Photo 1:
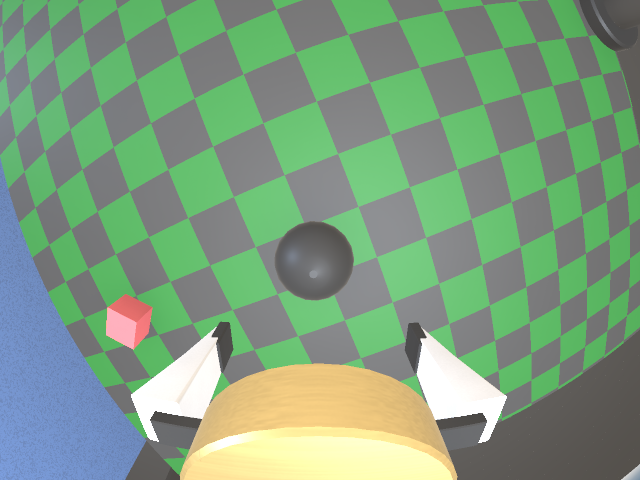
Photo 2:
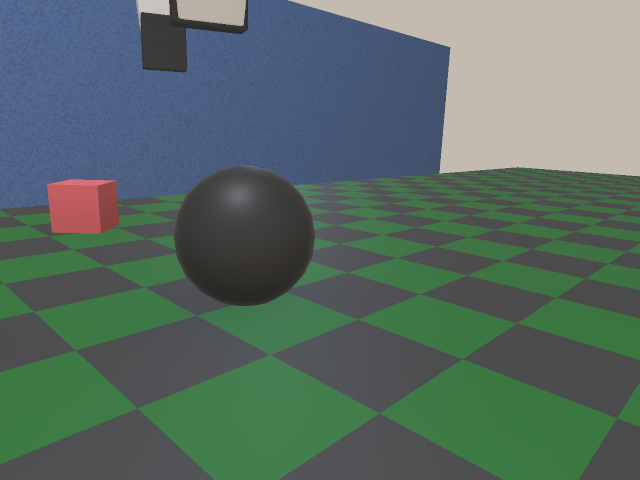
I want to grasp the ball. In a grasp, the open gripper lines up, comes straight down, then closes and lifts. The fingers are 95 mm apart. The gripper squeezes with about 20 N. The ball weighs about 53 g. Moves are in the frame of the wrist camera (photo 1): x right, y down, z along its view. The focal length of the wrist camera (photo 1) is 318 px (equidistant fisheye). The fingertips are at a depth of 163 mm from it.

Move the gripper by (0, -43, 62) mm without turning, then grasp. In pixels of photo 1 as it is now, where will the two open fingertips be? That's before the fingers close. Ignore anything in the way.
(253, 252) and (385, 253)

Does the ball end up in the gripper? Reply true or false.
true
